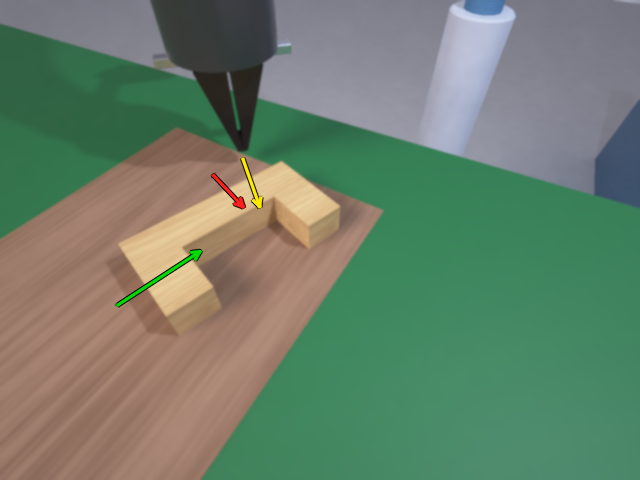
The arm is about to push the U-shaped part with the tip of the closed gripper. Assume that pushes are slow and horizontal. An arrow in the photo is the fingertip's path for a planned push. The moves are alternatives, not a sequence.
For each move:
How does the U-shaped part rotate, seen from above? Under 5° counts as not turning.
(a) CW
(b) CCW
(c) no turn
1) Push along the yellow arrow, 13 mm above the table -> a
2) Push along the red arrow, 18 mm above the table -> a
